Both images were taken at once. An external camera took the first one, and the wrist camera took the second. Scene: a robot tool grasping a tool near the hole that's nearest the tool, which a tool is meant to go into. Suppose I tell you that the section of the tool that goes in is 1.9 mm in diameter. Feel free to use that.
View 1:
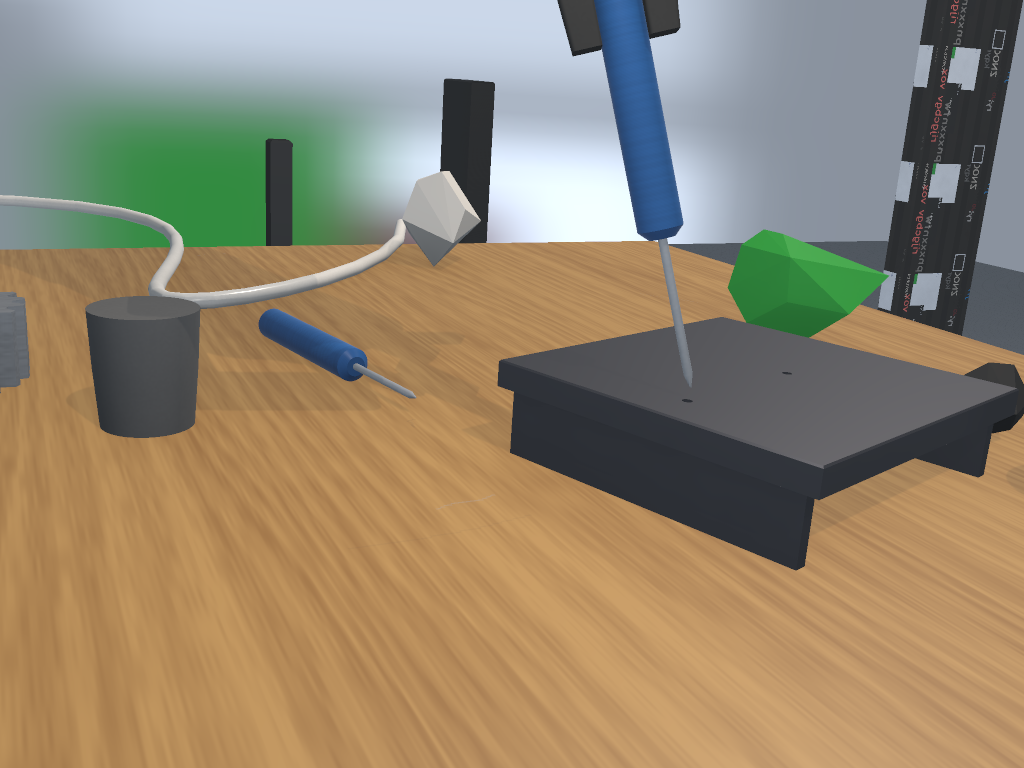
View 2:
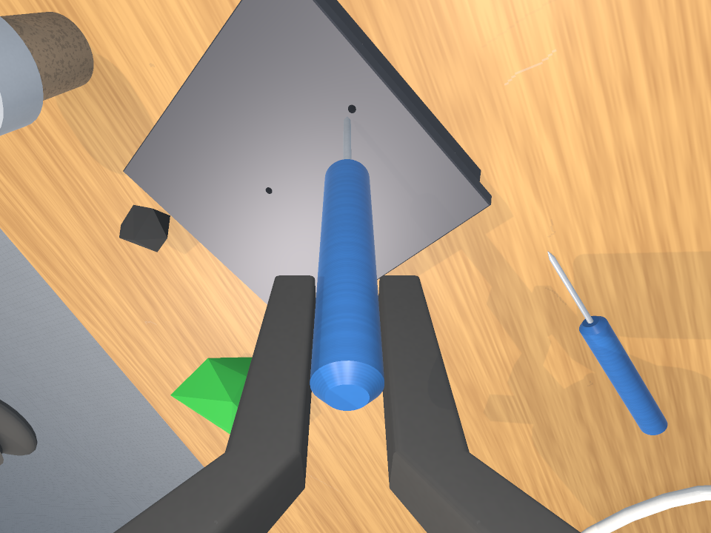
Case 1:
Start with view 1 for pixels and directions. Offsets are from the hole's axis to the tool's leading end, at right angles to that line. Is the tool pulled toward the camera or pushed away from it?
pushed
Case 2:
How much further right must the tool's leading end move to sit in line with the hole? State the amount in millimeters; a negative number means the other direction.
0
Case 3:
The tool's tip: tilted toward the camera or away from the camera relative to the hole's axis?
Toward
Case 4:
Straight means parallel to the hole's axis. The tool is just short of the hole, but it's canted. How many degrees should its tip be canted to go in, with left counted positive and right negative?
+16°
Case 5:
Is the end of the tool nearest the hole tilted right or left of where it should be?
right
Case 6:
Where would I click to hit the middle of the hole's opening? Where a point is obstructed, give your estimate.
[687, 400]
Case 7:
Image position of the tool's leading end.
[690, 387]
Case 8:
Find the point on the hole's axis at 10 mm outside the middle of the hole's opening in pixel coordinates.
[692, 354]
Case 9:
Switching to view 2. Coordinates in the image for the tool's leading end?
[347, 116]
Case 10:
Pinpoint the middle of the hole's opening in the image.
[352, 109]
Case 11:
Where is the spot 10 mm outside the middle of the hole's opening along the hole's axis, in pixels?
[341, 119]
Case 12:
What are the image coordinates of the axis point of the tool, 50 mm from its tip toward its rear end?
[347, 222]
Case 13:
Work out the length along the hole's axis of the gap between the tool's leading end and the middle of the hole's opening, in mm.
3 mm
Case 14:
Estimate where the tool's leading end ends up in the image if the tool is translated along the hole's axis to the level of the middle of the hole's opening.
[349, 114]
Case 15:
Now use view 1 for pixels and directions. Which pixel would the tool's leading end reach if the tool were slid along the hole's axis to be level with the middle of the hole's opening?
[689, 398]
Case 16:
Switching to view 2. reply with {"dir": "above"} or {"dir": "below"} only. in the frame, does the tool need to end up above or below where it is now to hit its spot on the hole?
{"dir": "above"}
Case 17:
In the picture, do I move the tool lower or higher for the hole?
Move it higher in the picture.
